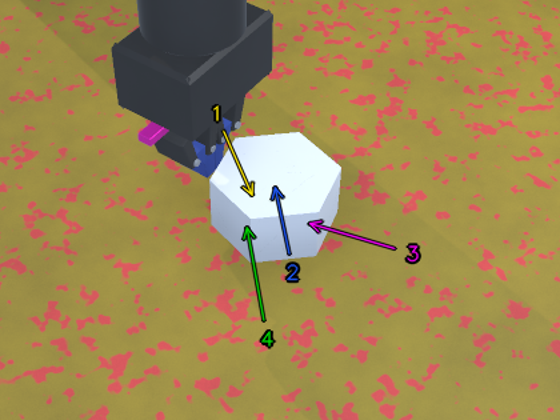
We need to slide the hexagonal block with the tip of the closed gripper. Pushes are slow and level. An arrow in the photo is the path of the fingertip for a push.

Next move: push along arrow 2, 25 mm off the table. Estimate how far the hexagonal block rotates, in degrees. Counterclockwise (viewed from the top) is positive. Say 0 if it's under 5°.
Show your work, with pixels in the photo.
The push goes from (289, 254) to (275, 187).
In the photo, it goes mostly up.
The center of mass is at (275, 196). Projected to the push's height, it's at (275, 189).
The push's line passes through the center of mass.
Pushing up, through the center of mass, slides it with almost no turn.
Answer: 0
